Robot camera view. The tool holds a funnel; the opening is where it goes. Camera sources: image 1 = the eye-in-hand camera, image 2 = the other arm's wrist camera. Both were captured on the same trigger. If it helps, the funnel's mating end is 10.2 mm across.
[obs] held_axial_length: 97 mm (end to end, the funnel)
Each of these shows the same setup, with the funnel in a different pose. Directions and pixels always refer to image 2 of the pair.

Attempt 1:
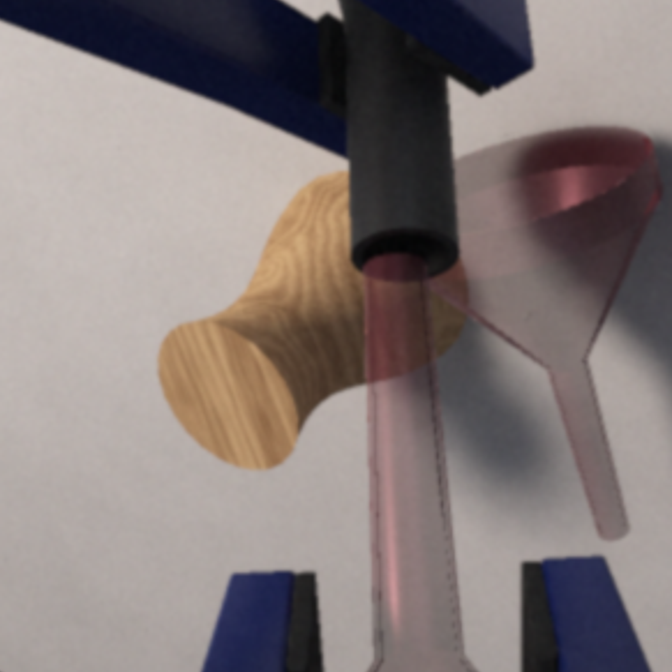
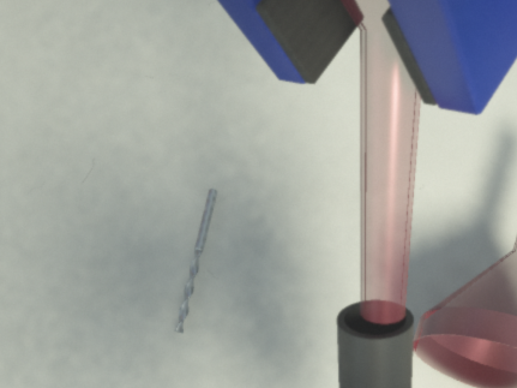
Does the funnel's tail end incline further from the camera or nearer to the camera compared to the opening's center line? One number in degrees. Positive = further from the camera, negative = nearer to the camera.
+4

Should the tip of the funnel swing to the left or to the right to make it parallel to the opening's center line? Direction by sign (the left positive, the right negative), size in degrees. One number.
-2

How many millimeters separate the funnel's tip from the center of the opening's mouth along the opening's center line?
1.4 mm

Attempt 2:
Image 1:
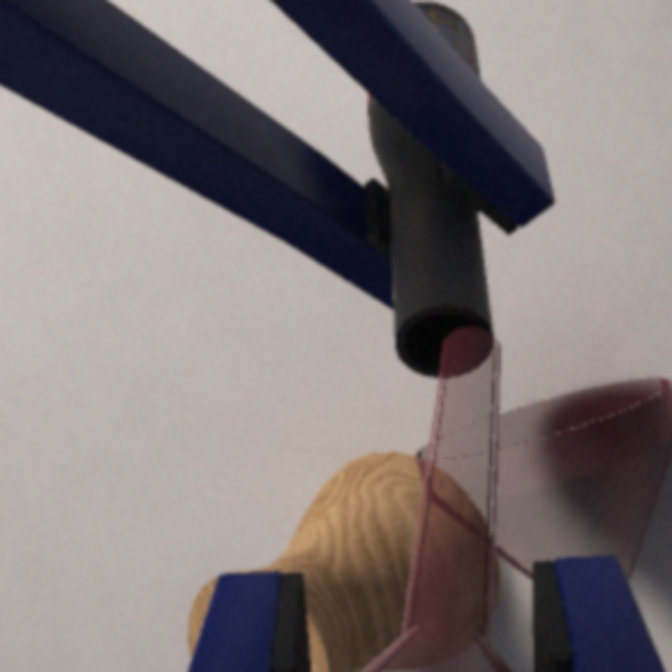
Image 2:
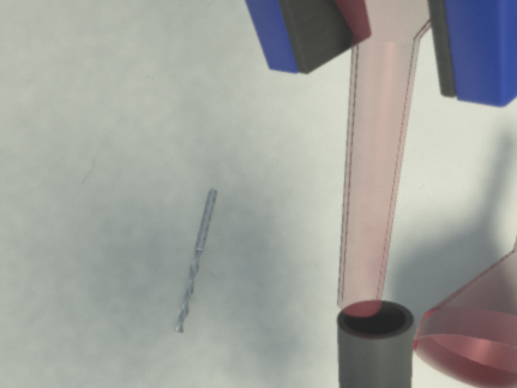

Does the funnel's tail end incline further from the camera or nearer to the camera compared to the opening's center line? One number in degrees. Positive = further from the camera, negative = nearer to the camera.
-5

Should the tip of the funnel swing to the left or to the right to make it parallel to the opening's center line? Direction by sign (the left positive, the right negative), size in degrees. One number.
-6

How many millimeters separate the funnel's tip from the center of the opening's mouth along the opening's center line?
1.7 mm

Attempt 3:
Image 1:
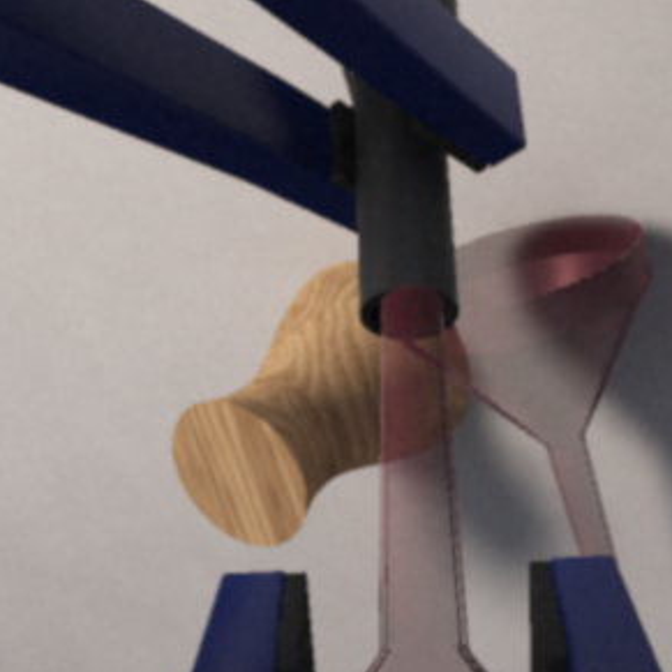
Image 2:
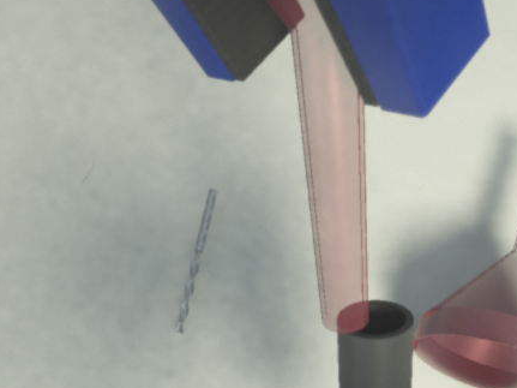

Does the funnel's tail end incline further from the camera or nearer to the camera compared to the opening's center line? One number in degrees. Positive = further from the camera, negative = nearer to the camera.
-3

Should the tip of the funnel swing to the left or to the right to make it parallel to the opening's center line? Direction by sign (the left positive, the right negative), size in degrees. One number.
+2

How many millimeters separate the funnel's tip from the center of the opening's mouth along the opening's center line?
2.8 mm

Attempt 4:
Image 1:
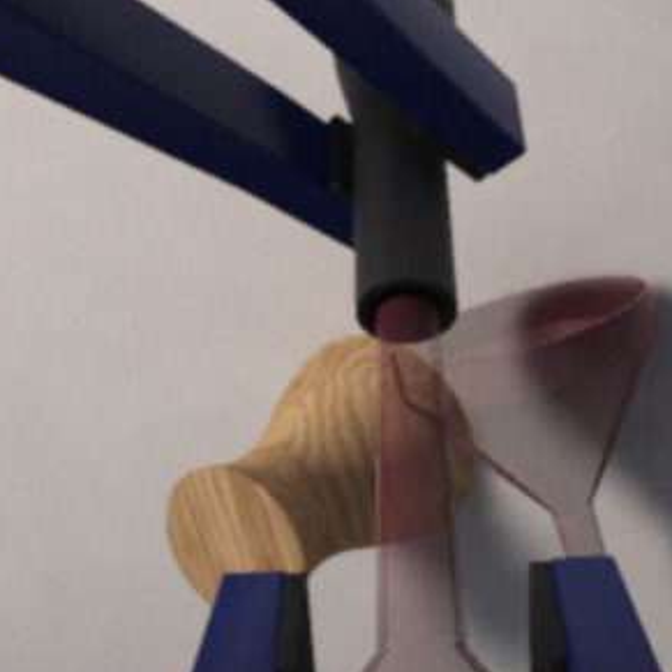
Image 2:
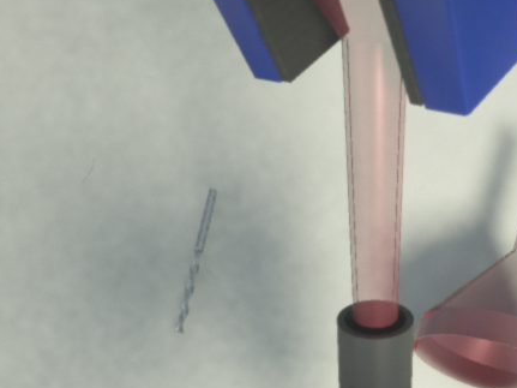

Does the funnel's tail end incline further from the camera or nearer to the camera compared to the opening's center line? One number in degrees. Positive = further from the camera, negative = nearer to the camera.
0

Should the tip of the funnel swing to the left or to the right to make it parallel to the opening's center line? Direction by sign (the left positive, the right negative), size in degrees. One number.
0

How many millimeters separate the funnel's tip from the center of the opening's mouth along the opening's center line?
0.5 mm

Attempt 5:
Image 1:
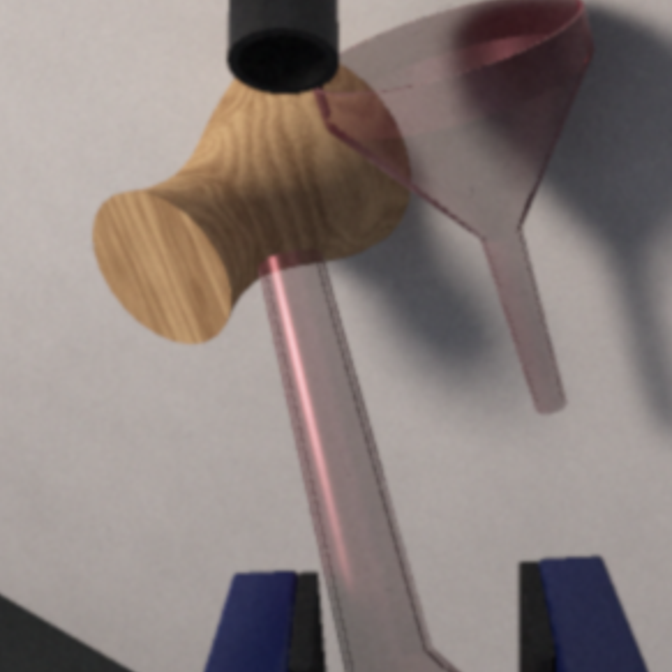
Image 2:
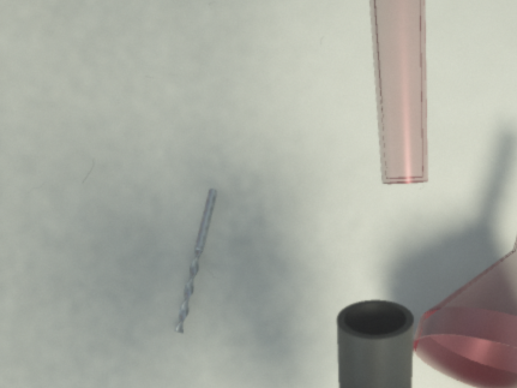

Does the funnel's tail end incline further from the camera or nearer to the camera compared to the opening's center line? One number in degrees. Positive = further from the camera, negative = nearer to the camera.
+15

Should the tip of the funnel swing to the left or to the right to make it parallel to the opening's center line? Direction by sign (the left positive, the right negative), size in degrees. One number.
+3

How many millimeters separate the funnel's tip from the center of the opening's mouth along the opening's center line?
24.3 mm
